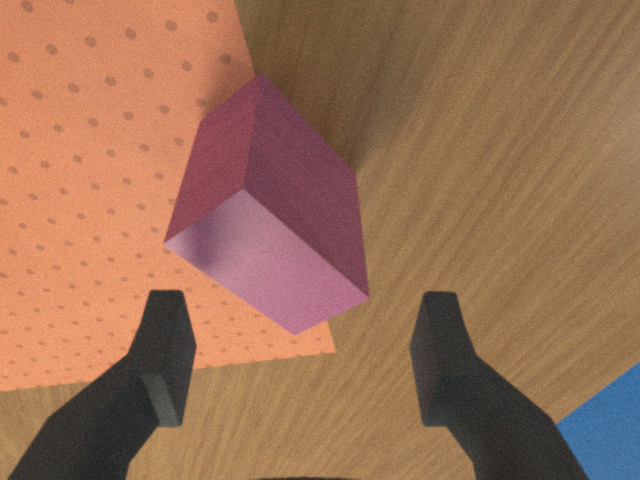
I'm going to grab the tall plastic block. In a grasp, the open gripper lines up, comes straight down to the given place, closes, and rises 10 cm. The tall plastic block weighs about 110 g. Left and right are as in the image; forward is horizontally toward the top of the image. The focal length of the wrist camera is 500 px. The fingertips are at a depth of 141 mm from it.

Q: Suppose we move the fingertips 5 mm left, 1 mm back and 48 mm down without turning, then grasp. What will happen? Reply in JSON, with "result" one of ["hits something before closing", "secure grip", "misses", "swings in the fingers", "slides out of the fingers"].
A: {"result": "hits something before closing"}
